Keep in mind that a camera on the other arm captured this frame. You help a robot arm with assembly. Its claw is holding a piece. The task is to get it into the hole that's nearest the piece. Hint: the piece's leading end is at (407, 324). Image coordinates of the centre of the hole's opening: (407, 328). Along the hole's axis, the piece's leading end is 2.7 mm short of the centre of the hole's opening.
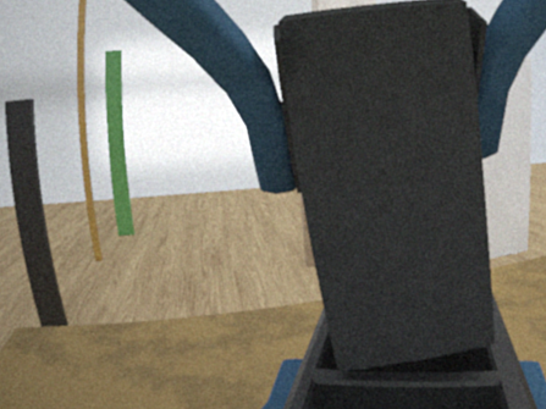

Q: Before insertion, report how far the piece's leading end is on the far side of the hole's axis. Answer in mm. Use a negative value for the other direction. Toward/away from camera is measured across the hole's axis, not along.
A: -2.6

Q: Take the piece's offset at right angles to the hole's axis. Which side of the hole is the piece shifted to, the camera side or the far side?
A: The camera side, 2.6 mm.

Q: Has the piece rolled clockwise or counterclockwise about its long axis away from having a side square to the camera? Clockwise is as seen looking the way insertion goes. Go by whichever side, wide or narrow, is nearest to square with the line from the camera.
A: Counterclockwise

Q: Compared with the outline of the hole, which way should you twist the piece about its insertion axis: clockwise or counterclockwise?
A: Twist it clockwise.

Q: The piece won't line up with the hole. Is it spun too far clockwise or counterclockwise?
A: It's spun 8° too far counterclockwise.

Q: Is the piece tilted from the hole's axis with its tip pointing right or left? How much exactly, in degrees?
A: Right, 7°

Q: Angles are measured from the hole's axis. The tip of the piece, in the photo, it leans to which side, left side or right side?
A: right

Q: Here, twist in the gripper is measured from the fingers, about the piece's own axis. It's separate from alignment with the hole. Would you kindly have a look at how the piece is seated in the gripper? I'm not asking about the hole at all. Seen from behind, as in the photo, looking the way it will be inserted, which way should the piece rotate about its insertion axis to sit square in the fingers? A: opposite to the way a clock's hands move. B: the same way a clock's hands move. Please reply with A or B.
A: A

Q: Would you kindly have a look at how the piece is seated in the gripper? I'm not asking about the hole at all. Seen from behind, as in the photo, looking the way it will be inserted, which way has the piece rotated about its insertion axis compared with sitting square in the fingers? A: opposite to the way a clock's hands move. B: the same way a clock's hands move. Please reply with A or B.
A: B

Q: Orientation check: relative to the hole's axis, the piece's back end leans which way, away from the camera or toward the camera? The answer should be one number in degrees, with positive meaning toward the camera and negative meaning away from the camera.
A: +3

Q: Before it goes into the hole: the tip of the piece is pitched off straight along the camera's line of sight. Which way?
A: Away from the lens

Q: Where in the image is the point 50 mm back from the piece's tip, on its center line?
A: (380, 121)

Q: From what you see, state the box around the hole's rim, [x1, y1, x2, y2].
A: [319, 295, 493, 368]

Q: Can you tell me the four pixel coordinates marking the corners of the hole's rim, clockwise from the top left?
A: (342, 295), (473, 297), (493, 368), (319, 367)

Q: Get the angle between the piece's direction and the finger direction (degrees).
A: 30°

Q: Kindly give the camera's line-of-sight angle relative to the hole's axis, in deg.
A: 61°

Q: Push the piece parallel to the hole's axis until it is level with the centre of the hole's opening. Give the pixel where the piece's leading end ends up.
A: (407, 333)
